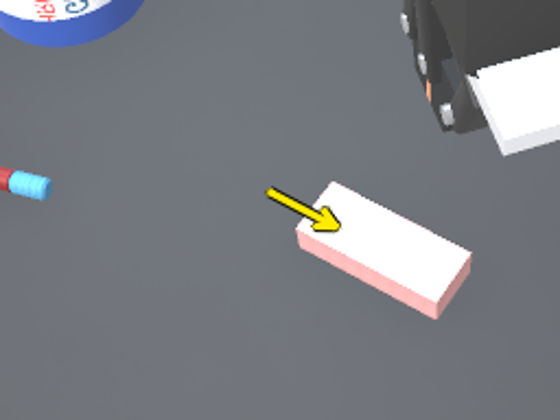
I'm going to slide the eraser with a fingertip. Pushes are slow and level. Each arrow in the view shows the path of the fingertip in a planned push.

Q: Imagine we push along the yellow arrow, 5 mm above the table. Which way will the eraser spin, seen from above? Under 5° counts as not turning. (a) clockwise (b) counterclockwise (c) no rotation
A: c
